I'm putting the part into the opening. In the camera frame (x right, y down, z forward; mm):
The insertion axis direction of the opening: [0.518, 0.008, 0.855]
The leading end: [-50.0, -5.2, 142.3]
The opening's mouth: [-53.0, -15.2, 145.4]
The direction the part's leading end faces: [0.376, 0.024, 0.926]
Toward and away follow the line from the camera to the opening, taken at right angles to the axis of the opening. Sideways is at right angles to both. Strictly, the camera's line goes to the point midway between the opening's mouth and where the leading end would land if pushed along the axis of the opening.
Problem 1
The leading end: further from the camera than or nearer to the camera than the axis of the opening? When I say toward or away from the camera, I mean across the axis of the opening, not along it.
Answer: Nearer

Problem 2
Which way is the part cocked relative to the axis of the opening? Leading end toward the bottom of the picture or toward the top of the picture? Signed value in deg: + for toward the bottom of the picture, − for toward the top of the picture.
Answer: +1.8

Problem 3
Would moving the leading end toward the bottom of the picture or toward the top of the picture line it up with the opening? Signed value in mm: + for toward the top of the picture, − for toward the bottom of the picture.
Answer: +9.5

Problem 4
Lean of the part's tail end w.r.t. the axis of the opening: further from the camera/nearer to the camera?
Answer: Nearer
